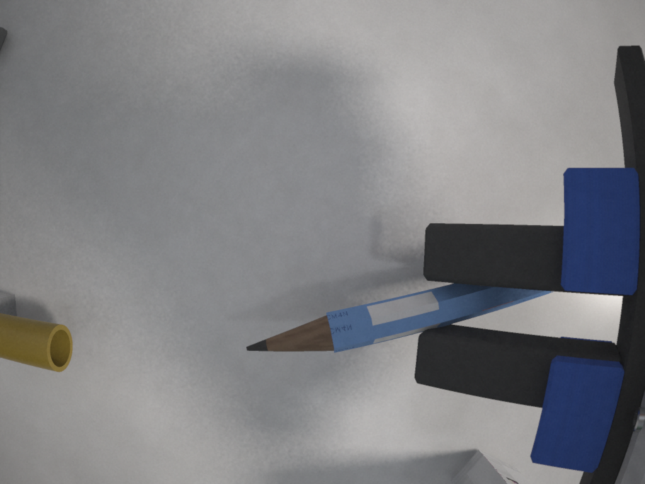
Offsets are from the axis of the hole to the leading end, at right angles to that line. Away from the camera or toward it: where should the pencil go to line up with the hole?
Away from it
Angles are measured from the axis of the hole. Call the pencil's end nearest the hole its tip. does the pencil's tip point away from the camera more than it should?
yes
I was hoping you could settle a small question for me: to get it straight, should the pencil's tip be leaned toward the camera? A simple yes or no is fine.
Yes
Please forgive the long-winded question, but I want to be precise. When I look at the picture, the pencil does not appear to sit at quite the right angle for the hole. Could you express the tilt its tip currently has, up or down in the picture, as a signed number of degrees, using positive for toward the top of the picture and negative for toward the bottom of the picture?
-12.6°
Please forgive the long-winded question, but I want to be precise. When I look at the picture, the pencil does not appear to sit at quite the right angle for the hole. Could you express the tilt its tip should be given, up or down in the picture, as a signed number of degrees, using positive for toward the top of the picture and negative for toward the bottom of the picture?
+12.6°
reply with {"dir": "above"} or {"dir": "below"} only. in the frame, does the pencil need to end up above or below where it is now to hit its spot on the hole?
{"dir": "below"}
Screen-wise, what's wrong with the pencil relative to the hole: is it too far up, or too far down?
It's too far up on the screen.
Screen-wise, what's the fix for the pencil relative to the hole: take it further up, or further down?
Take it further down on the screen.
